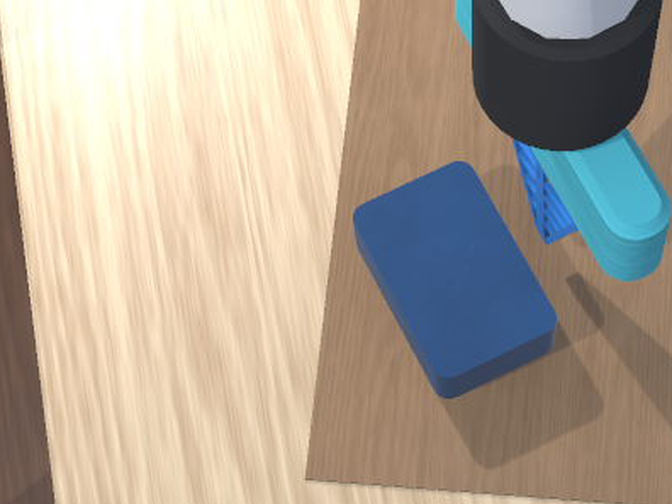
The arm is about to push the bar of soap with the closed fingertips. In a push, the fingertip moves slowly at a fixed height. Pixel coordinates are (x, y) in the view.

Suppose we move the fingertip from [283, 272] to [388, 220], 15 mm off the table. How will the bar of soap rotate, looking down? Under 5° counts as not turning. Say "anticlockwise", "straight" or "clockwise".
clockwise
